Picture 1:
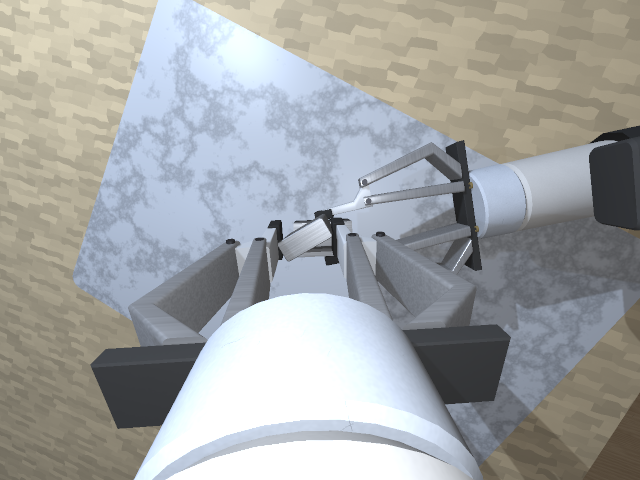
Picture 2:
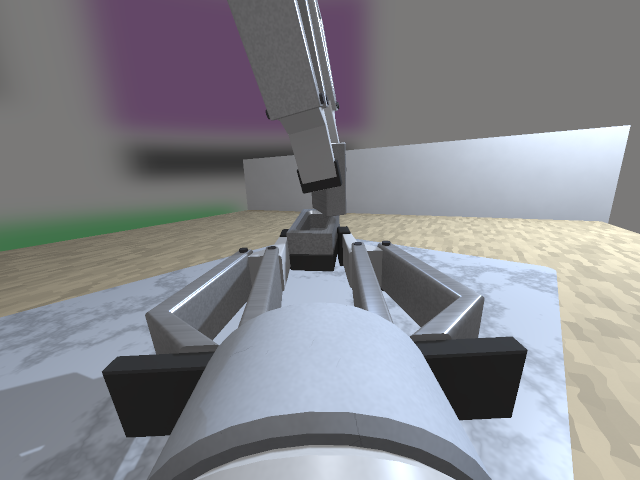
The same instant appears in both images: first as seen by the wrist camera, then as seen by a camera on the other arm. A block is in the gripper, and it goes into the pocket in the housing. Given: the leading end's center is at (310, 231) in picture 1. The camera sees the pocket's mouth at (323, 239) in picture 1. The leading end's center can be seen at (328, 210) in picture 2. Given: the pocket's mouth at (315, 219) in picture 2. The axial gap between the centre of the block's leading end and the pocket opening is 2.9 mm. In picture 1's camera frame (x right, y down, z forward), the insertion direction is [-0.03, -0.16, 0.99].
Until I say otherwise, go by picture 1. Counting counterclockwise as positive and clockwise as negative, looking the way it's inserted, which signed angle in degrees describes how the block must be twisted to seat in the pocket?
-28°
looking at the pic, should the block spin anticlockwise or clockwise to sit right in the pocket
clockwise
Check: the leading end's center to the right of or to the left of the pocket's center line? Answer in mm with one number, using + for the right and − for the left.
-10.1
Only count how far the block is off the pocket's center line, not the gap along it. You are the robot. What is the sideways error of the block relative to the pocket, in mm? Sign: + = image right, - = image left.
-10.1 mm
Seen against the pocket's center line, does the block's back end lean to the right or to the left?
Left
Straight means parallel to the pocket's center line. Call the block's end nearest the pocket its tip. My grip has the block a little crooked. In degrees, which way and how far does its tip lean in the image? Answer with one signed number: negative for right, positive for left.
-5°
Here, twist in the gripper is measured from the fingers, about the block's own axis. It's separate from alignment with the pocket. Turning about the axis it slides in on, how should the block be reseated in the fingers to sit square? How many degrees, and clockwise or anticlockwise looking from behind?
28 degrees clockwise
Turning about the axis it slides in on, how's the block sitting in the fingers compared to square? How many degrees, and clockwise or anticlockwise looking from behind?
28 degrees anticlockwise
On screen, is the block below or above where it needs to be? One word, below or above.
above
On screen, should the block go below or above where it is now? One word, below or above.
below
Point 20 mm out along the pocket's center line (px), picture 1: (324, 243)
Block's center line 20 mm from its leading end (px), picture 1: (308, 234)
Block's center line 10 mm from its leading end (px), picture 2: (327, 196)
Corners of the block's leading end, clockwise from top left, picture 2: (312, 207), (328, 205), (346, 214), (327, 216)
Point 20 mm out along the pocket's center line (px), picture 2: (313, 190)
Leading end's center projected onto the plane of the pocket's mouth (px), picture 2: (328, 214)
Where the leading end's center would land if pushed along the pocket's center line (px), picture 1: (310, 230)
